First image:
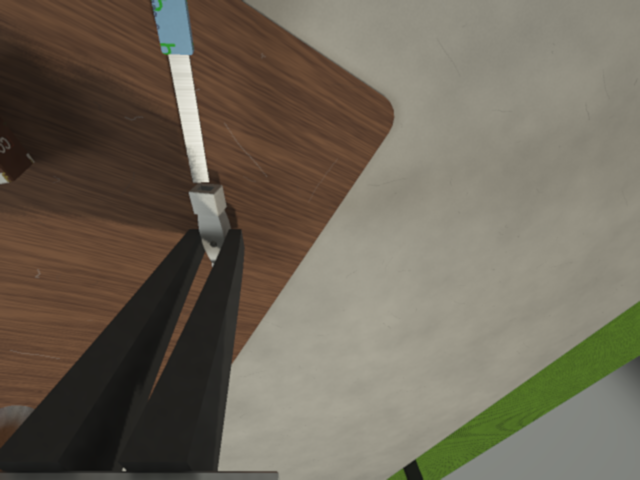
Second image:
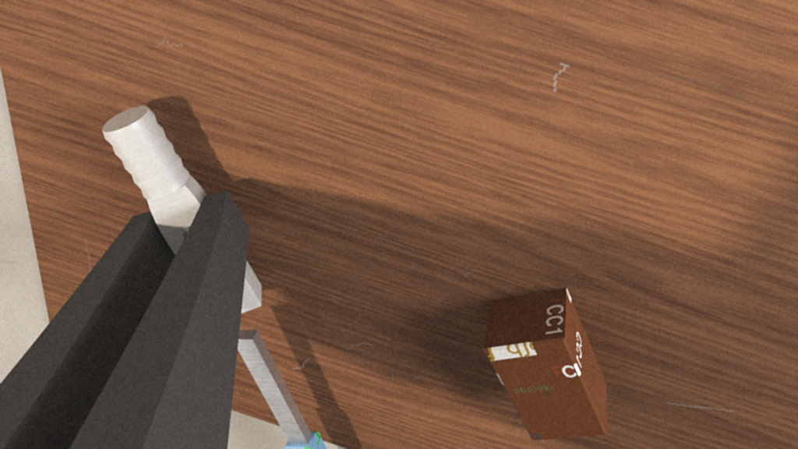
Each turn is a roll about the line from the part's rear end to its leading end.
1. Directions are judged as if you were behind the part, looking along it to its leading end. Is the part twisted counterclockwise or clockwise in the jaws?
Counterclockwise
